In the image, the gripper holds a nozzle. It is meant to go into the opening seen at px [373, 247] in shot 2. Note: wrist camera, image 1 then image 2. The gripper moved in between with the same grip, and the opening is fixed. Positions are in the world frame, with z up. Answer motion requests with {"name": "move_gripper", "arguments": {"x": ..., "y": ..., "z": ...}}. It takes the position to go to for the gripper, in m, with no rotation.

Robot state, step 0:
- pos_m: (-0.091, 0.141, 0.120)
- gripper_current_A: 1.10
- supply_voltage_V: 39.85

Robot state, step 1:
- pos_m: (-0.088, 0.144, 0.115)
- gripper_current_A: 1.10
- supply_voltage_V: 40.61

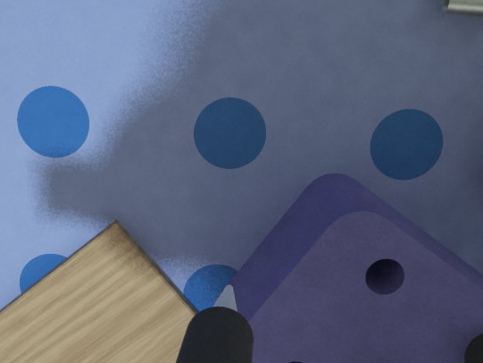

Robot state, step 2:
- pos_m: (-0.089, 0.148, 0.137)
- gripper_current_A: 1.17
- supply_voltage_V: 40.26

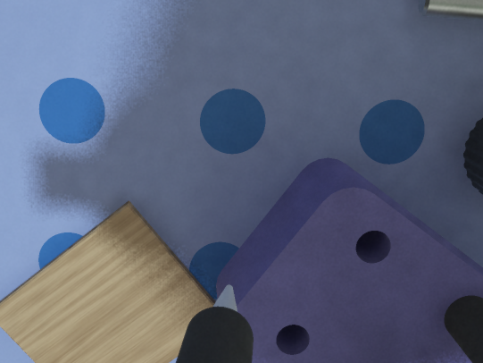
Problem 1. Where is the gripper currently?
(-0.089, 0.148, 0.137)

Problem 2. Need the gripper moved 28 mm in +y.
{"name": "move_gripper", "arguments": {"x": -0.089, "y": 0.176, "z": 0.137}}

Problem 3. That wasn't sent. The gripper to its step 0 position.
{"name": "move_gripper", "arguments": {"x": -0.091, "y": 0.141, "z": 0.120}}
